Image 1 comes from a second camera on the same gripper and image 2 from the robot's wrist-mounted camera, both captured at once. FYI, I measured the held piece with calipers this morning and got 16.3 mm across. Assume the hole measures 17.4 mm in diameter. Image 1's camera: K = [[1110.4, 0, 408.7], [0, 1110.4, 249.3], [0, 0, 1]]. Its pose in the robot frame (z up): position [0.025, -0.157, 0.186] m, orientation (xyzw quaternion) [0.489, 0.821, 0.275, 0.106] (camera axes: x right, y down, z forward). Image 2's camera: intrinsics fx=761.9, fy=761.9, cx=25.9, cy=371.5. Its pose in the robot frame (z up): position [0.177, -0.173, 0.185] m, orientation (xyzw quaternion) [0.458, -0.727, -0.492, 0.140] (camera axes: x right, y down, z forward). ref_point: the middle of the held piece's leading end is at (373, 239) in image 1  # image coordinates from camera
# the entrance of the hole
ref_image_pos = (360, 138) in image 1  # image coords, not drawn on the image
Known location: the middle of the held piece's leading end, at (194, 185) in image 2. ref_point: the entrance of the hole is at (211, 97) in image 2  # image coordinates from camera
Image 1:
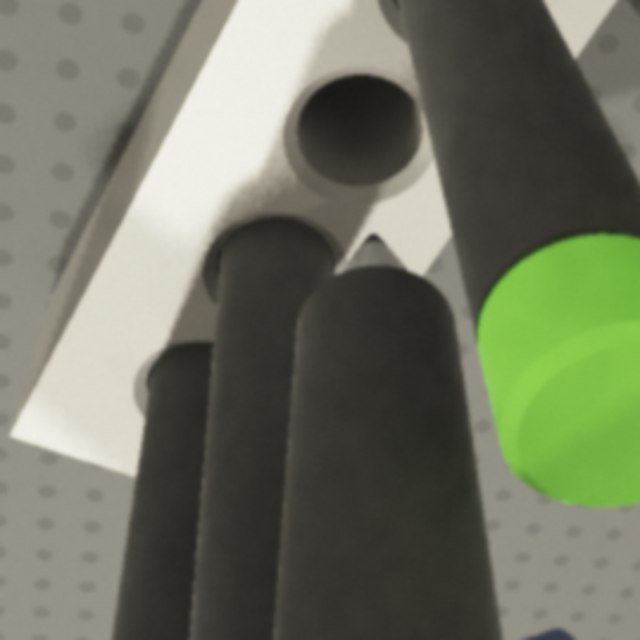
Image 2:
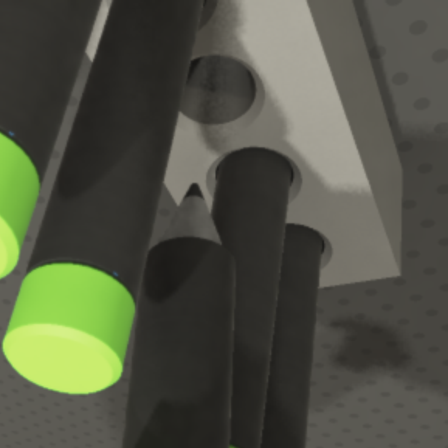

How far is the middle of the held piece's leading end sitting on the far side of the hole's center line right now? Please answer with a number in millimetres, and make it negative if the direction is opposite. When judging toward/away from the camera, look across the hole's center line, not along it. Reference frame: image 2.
0.0
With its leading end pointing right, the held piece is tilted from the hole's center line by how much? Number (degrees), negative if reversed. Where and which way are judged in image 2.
-5
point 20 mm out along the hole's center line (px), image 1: (370, 216)
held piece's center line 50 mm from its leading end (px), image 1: (384, 551)
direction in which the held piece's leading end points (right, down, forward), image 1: [-0.05, -0.50, 0.87]
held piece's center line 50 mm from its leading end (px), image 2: (177, 417)
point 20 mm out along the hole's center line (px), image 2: (198, 166)
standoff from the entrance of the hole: 25.1 mm
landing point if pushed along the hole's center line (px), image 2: (211, 97)
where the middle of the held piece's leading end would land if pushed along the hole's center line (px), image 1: (360, 138)
